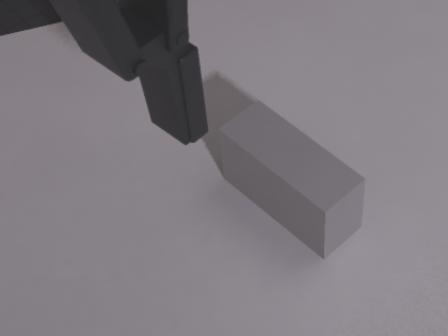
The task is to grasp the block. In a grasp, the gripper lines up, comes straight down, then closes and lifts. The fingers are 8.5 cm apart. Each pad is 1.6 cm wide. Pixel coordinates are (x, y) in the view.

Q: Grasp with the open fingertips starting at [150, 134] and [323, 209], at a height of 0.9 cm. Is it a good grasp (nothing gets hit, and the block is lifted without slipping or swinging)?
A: No
